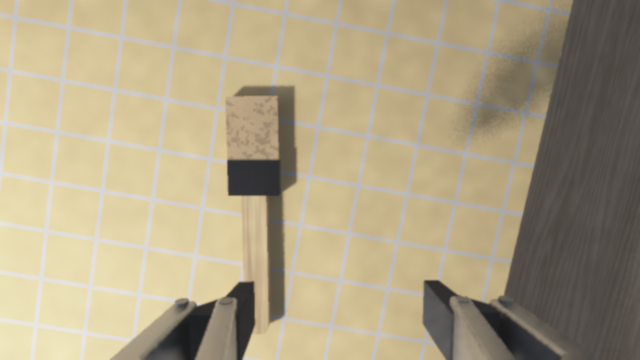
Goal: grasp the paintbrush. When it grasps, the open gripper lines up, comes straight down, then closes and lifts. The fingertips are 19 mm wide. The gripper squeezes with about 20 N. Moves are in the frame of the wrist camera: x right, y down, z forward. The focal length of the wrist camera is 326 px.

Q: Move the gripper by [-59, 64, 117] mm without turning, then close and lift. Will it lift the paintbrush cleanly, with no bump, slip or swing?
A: Yes
